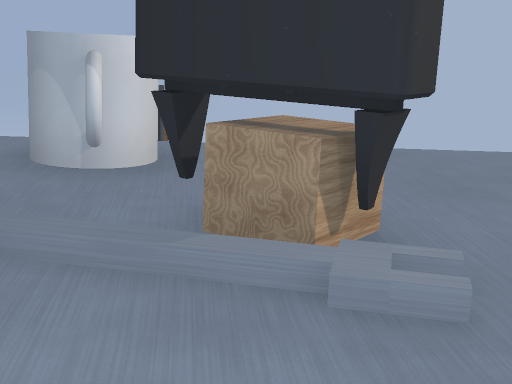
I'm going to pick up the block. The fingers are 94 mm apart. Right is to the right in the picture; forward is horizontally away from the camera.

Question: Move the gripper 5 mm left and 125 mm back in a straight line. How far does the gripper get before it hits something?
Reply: All the way
